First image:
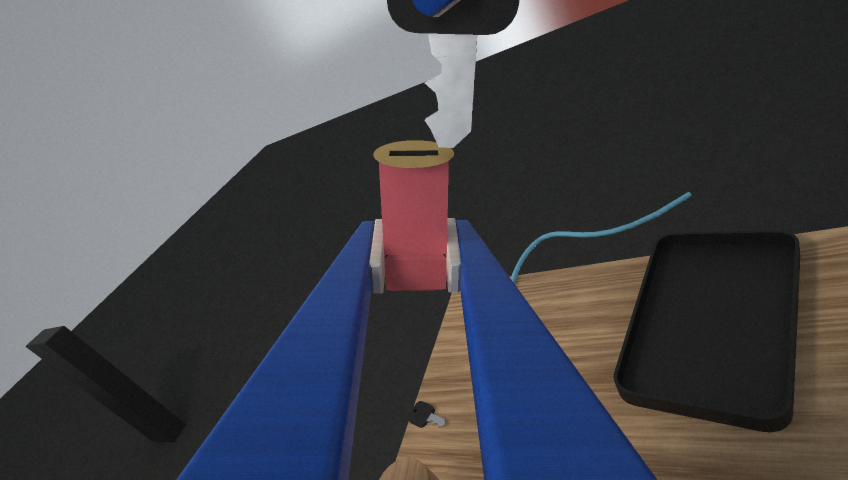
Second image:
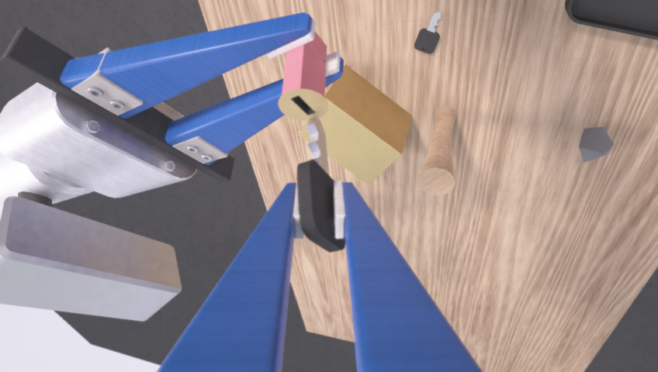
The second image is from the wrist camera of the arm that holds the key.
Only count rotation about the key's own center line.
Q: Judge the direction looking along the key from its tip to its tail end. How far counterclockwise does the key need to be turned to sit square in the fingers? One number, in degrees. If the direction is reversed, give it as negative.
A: 24
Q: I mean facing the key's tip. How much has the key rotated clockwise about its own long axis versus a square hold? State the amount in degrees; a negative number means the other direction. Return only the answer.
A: 24
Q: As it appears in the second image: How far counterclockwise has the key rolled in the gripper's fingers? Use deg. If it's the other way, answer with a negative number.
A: 24
